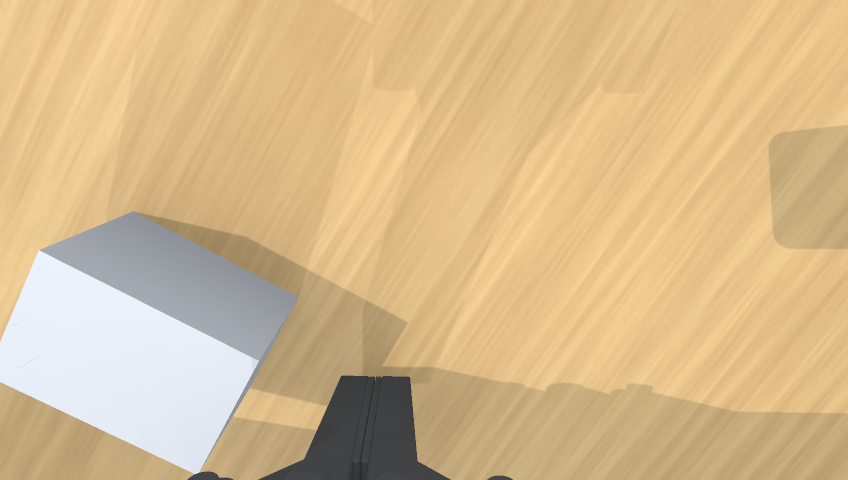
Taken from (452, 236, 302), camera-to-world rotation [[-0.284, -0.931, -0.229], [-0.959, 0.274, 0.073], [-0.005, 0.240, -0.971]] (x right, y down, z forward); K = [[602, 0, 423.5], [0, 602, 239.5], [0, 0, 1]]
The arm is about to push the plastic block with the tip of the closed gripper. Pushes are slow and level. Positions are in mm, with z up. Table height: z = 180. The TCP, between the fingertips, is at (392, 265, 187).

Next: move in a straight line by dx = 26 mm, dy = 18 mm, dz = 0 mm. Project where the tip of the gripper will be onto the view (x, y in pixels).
(254, 325)

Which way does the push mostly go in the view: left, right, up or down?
left

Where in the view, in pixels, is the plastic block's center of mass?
(162, 331)

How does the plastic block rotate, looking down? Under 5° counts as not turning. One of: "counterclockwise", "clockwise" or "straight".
counterclockwise
